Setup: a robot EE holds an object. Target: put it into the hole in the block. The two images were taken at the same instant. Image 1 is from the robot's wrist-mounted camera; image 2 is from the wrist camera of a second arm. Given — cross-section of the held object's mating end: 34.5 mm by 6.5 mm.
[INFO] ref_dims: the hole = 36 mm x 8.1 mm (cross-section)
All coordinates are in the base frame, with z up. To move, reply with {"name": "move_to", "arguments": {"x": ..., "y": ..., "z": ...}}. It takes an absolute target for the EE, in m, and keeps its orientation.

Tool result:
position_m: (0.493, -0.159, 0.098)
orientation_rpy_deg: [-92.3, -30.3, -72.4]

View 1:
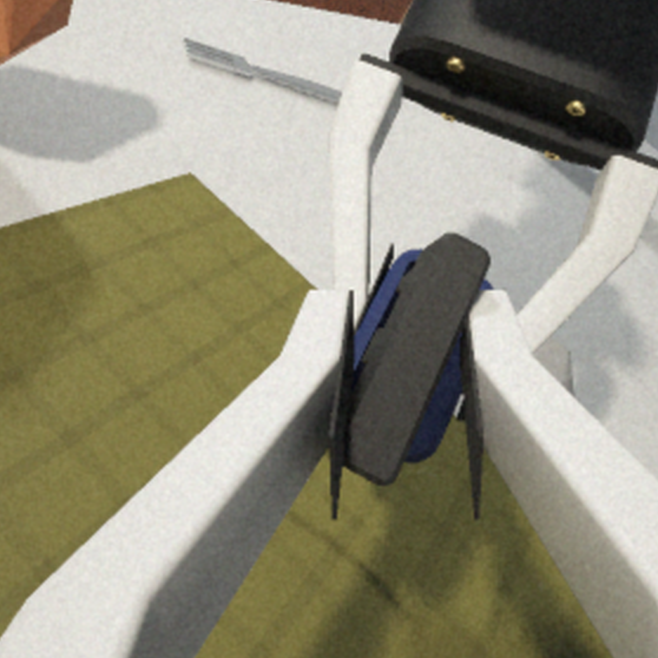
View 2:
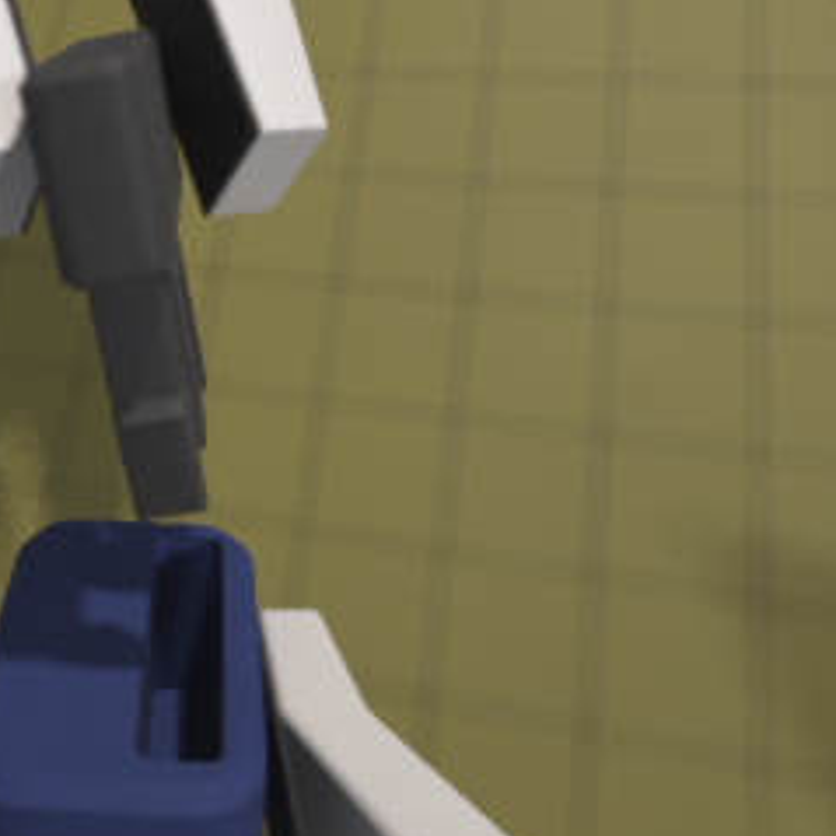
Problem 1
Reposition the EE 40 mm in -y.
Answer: {"name": "move_to", "arguments": {"x": 0.493, "y": -0.199, "z": 0.098}}
